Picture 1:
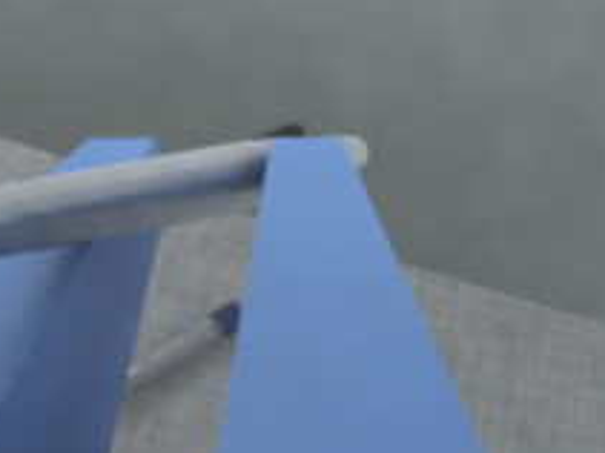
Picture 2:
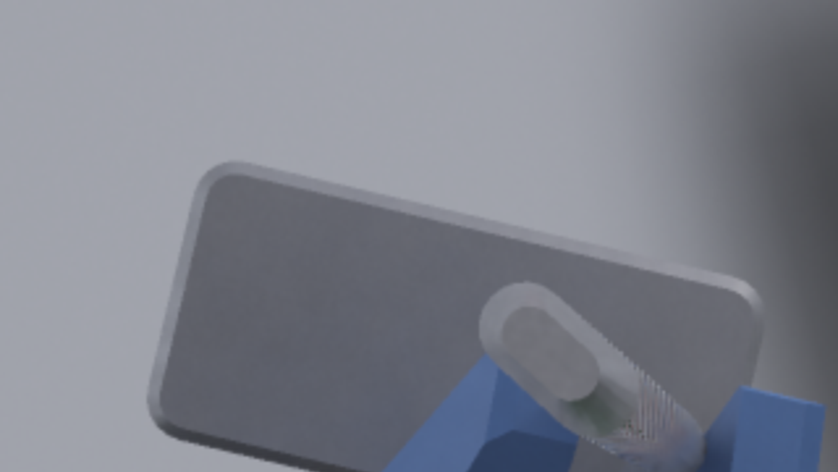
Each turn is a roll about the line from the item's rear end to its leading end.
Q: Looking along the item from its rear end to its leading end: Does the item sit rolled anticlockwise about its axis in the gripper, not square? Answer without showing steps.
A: yes
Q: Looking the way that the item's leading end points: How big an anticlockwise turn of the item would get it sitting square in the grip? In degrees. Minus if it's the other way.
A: -30
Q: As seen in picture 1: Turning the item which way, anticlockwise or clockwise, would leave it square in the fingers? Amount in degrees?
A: 30 degrees clockwise
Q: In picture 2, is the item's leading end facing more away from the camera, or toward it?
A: toward
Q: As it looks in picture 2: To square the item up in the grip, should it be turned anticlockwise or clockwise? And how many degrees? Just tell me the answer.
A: 30 degrees anticlockwise
